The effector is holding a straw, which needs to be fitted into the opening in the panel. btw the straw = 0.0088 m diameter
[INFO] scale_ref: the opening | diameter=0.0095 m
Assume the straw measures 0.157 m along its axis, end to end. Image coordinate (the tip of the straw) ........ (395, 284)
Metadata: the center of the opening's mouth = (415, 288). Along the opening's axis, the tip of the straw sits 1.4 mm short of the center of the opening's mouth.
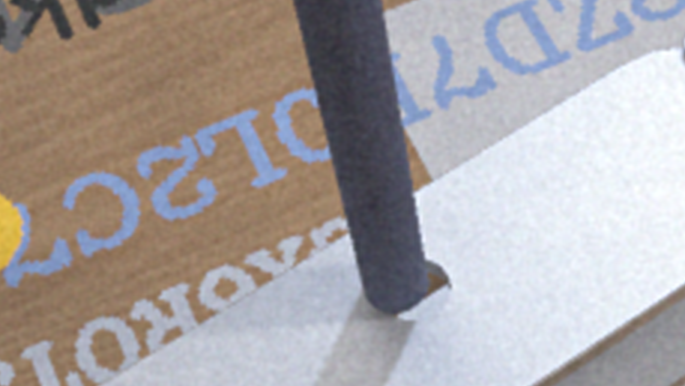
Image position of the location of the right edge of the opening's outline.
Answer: (450, 282)
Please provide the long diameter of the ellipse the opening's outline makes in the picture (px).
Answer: 72
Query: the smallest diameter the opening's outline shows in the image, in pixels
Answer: 62
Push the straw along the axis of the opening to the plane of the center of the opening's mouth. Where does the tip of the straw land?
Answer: (396, 289)
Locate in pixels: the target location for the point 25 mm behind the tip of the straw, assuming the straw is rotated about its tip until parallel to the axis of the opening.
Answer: (374, 182)
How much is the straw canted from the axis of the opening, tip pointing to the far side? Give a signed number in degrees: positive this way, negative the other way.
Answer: 0
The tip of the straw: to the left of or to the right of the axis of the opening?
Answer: Left
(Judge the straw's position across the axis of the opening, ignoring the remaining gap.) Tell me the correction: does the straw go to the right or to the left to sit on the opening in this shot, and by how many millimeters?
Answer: To the right, 2.4 millimeters
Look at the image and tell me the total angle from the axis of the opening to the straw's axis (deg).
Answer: 0
